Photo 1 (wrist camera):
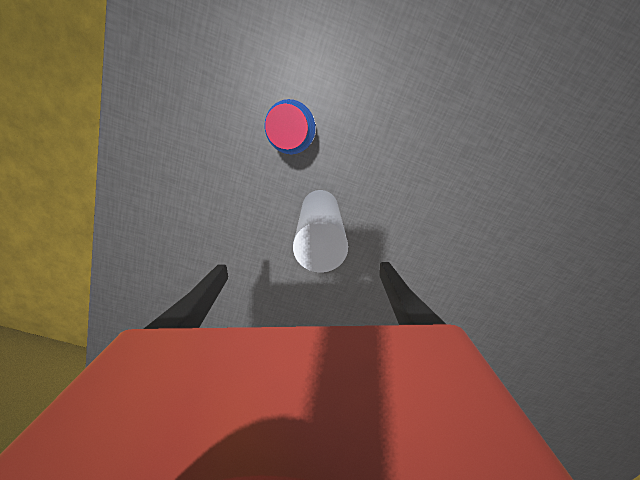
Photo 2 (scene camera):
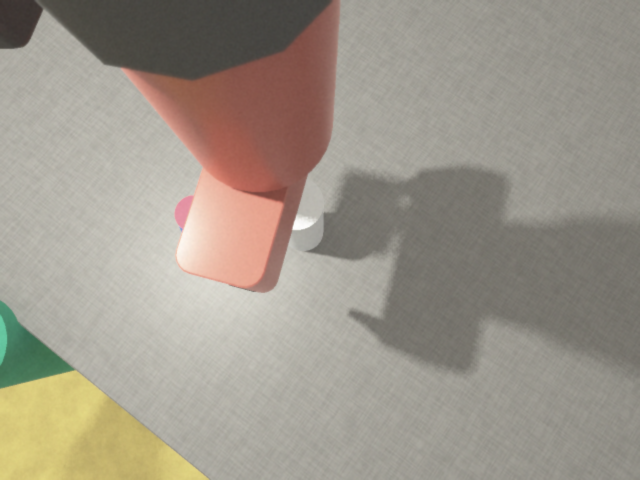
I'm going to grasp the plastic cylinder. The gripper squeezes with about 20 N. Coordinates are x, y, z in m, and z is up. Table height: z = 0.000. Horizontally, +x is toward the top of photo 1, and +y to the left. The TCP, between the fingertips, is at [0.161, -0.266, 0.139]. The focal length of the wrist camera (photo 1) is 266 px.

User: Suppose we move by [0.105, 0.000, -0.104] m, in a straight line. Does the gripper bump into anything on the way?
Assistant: No

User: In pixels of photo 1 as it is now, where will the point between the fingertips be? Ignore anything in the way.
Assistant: [308, 87]

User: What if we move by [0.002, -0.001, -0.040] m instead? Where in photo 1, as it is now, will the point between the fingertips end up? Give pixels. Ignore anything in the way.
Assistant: [307, 239]

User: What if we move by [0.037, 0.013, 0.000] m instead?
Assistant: [277, 206]

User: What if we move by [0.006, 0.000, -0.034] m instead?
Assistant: [306, 238]

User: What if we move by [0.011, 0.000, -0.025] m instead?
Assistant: [305, 235]

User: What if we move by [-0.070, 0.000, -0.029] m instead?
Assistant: [307, 332]

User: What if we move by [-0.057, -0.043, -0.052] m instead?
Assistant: [360, 300]

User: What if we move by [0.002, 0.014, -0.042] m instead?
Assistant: [287, 238]

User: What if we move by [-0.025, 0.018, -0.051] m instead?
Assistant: [284, 267]
